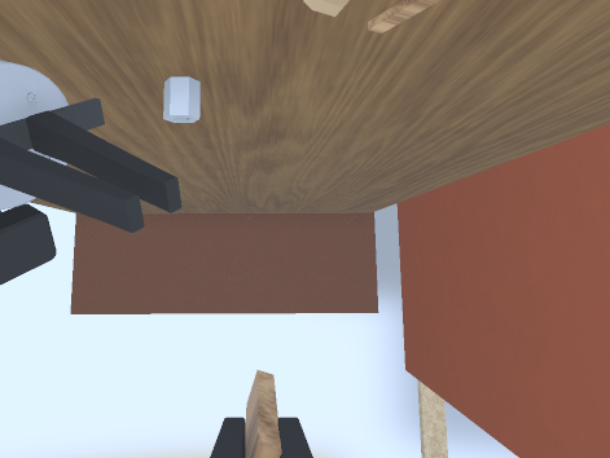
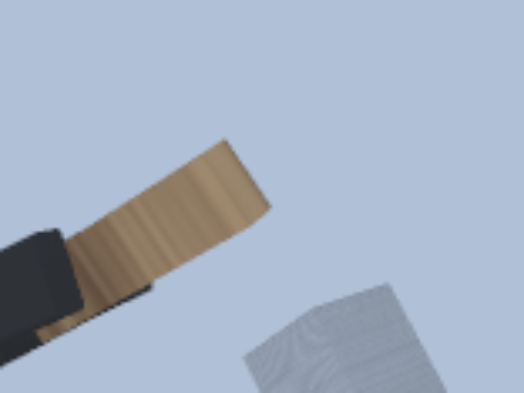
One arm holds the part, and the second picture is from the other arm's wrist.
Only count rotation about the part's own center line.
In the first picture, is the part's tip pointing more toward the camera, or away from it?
away
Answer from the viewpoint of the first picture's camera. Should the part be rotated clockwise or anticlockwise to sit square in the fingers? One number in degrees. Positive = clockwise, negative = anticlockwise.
-18
